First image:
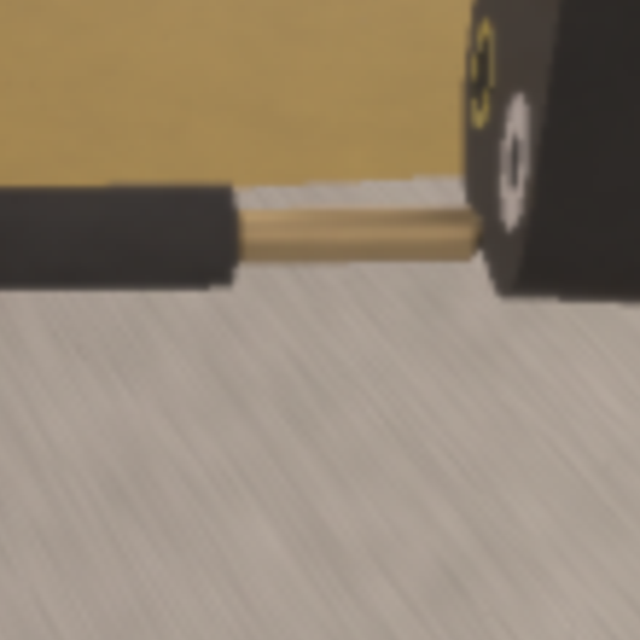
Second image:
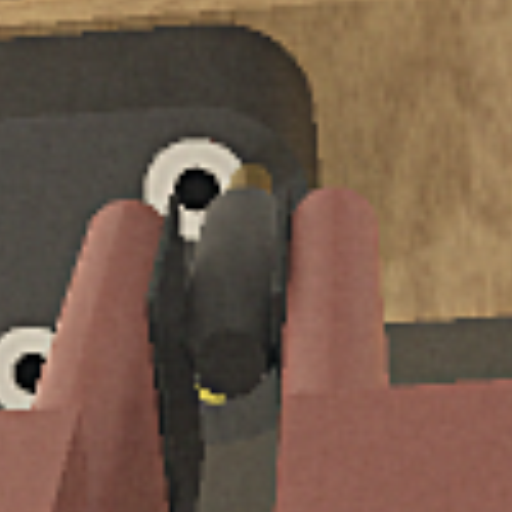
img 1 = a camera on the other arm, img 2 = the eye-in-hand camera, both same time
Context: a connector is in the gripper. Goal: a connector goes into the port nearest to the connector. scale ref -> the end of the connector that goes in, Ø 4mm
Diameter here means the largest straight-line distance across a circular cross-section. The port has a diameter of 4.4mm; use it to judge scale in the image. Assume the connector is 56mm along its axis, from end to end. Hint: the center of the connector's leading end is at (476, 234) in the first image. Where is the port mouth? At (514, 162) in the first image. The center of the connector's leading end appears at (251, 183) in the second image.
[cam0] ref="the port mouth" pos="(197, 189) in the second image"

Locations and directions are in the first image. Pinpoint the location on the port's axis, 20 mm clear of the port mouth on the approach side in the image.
(235, 149)
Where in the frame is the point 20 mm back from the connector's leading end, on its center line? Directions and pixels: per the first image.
(201, 236)
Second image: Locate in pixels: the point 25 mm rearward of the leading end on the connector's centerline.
(243, 250)
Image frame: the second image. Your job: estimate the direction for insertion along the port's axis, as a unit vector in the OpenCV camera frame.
[-0.05, -0.34, 0.94]
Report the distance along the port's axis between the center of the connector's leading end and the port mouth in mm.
2 mm
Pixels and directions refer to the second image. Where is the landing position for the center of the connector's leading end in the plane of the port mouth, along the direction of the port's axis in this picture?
(252, 176)
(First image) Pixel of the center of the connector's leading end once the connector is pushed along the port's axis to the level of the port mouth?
(507, 235)
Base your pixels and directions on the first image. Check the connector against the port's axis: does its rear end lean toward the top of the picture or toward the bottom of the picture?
Down
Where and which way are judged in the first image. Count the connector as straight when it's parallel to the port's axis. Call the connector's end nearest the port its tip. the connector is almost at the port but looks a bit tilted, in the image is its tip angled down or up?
its tip is angled up.
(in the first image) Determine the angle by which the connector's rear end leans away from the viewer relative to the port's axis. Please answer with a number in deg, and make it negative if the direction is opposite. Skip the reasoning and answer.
-4.7
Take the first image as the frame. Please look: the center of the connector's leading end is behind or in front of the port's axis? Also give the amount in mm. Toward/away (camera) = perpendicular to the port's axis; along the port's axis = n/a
1 mm behind
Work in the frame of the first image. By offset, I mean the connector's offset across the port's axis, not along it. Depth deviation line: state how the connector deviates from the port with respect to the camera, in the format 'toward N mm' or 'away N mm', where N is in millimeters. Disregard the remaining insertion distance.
away 1 mm
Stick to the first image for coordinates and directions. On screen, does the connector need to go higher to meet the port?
Yes
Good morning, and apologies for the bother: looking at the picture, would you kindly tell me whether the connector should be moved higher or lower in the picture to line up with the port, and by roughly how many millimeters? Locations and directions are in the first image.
Higher, by 5 mm
